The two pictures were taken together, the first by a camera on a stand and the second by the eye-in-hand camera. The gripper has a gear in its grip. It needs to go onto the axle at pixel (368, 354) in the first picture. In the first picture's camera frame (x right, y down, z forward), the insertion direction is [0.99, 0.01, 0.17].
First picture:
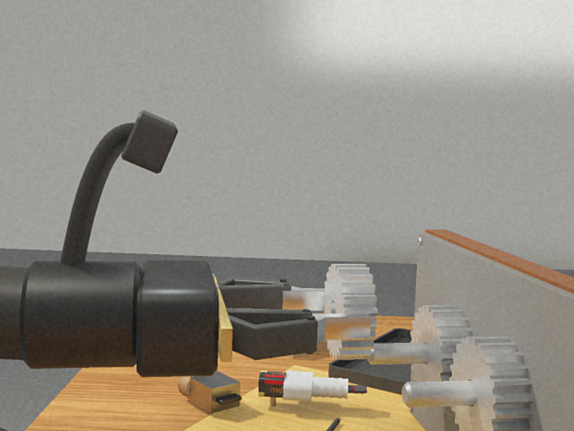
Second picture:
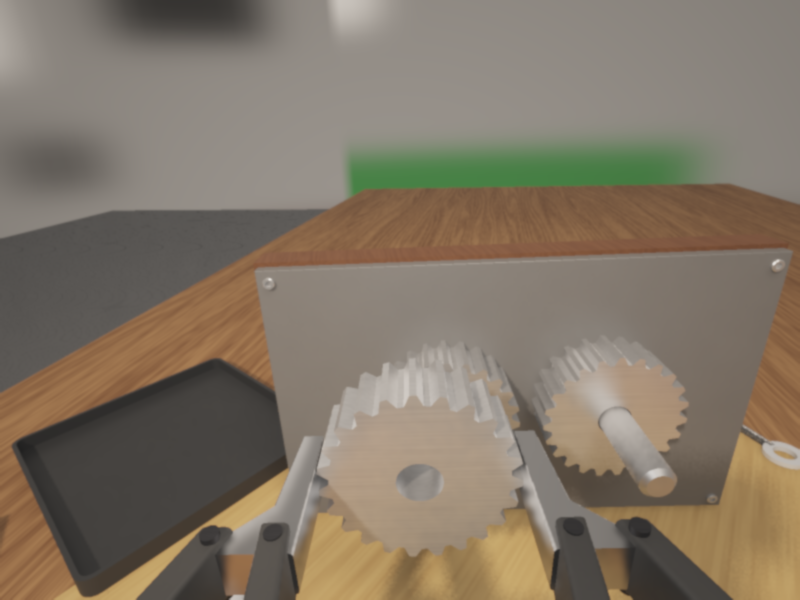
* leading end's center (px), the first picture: (364, 311)
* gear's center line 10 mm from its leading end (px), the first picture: (348, 311)
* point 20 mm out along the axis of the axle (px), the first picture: (337, 354)
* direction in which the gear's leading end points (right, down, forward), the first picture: [0.99, 0.01, 0.17]
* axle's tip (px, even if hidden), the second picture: (458, 490)
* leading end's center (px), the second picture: (418, 437)
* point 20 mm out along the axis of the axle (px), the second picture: (465, 540)
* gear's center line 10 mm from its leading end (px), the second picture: (418, 458)
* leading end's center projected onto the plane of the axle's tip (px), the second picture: (418, 436)
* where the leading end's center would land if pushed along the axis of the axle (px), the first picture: (364, 311)
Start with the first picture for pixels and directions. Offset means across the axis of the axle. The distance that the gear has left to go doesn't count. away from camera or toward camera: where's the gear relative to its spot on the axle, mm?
away from camera, 6.3 mm
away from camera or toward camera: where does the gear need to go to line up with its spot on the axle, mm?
toward camera, 6.3 mm
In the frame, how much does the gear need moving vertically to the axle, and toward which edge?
26.5 mm, toward the bottom edge
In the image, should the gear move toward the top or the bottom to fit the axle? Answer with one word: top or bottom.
bottom
